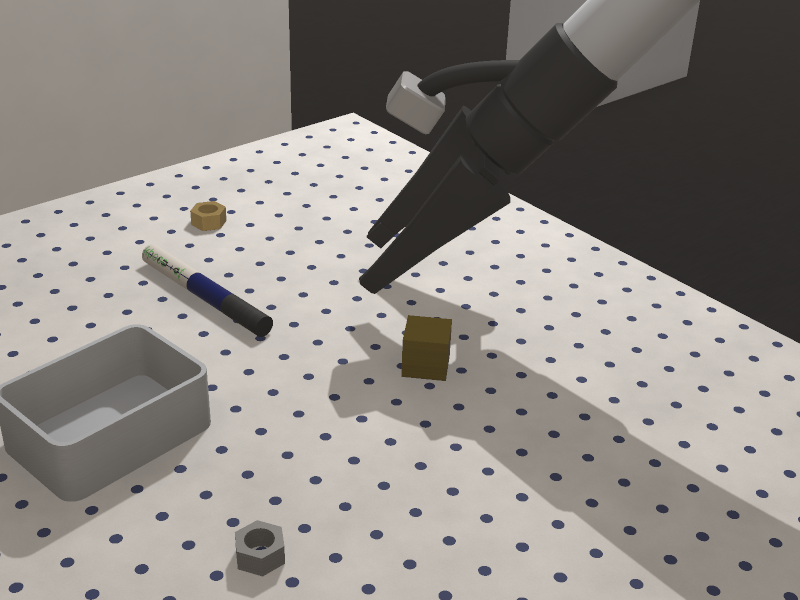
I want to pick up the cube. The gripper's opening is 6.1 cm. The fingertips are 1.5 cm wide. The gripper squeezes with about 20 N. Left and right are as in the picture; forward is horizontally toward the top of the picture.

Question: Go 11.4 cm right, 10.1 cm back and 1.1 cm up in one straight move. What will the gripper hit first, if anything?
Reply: The cube
